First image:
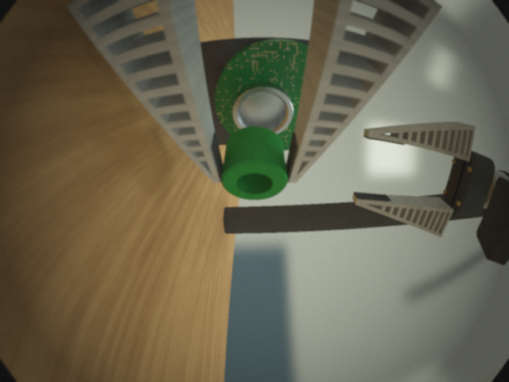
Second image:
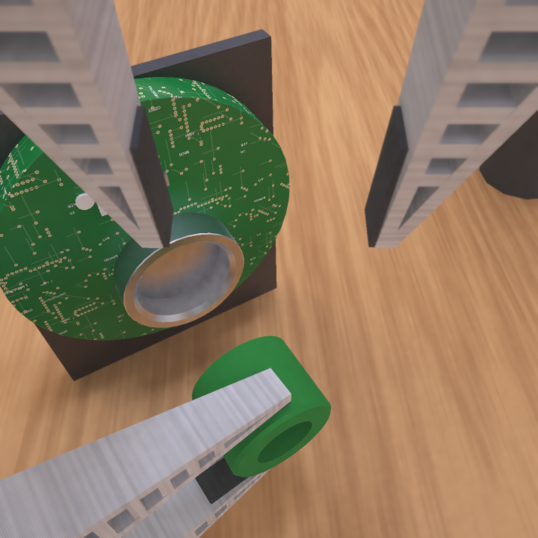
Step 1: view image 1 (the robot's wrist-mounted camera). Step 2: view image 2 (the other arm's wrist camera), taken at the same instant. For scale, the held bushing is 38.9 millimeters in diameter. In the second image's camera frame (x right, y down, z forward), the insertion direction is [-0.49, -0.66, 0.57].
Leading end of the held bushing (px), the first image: [254, 148]
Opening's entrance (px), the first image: [263, 114]
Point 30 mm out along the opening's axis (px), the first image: [265, 136]
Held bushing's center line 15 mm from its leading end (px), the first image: [254, 165]
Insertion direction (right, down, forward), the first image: [-0.02, -0.81, 0.58]
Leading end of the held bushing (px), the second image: [240, 373]
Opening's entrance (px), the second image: [187, 283]
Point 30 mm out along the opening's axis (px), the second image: [220, 340]
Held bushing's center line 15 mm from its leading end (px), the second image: [262, 406]
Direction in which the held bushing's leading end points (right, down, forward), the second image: [-0.53, -0.66, 0.54]
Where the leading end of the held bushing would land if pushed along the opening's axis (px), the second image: [194, 294]
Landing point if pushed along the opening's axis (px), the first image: [253, 116]
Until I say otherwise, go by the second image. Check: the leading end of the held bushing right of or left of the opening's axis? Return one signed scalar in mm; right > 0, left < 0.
0
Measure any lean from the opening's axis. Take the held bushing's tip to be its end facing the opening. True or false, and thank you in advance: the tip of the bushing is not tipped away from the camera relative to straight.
True
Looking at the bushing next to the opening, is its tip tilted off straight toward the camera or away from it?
Its tip is tilted off toward the camera.
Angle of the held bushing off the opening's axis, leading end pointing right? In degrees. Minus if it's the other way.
-2.4
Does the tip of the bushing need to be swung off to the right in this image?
Yes.
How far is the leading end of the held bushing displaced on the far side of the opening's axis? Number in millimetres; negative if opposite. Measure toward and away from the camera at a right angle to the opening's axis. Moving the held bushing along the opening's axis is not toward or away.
+8
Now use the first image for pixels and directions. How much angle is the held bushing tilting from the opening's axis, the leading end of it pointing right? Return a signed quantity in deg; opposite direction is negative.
+1.5
